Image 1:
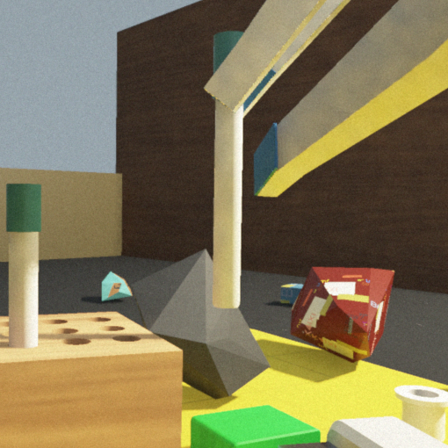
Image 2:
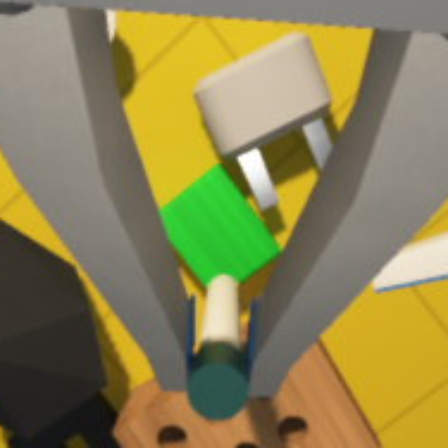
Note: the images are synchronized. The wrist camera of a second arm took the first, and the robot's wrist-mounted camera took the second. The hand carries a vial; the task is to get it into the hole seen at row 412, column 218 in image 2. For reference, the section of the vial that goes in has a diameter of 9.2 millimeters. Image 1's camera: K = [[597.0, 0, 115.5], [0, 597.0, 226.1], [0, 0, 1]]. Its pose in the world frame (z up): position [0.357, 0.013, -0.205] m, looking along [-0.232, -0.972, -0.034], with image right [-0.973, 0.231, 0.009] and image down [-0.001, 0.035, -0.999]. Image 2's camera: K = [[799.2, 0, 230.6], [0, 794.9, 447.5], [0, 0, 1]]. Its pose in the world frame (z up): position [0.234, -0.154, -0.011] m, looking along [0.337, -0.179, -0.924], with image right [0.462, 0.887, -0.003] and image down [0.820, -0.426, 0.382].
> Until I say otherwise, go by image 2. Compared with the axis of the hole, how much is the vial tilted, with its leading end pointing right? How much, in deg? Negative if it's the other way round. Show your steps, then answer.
Leading end at x=223, y=290
50 mm back along its center line: x=221, y=334
If it were straight, that would be at x=221, y=334
The difference has a component of 0.0 px left
At about 4.39 px/mm, that's 0.0 / 4.39 = 0.0 mm
Its tail end leans asin(0.0 / 50) = 0° that way
Answer: 0
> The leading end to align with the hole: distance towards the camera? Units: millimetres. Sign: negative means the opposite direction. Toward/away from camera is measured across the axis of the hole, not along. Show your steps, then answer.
Image 2: leading end at x=223, y=290, hole at x=218, y=412
Image 1: leading end at x=225, y=306, hole at x=111, y=328
Let g be the gap along the axis, d the offset away from image 2's camera, and s the offset to the right in image 2
s ≈ -0.5 mm
In image 2 it looks -35.1 mm out along the axis: 0.34 g + 0.94 d = -35.1
In image 1 it looks 7.8 mm out along the axis: 0.98 g + 0.06 d - 0.19 s = 7.8
Solving: g = 10.4 mm, d = -41.1 mm
Answer: -41.1
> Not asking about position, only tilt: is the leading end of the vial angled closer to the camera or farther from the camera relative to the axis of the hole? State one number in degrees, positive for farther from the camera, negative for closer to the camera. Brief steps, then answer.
If it were straight, the vial would be seen about 11° from end-on
It's seen about 11° from end-on
Its tail end leans 11 - 11 = 0°
Answer: 0
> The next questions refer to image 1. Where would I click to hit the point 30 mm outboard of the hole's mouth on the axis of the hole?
x=112, y=246
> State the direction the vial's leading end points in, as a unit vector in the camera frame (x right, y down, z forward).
[-0.01, 1.00, 0.03]
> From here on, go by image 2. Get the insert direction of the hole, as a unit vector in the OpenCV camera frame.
[0.00, -0.38, 0.92]
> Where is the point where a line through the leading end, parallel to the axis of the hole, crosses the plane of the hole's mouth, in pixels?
x=224, y=283
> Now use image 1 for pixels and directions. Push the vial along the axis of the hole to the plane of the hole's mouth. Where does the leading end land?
x=225, y=336
